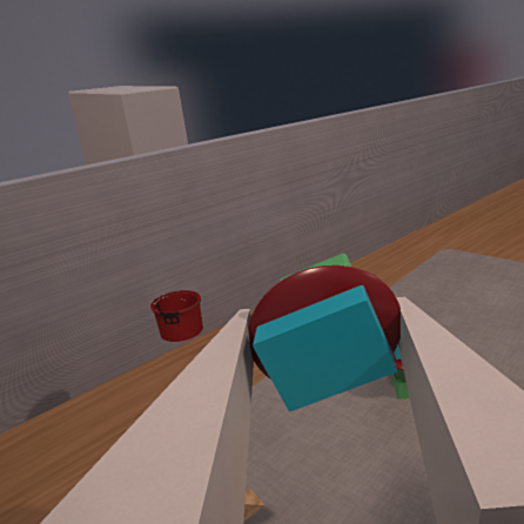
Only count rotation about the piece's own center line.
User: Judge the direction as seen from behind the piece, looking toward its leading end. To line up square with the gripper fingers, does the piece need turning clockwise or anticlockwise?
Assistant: Clockwise

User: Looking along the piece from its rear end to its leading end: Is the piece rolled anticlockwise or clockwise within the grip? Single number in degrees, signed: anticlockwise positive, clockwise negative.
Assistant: 19
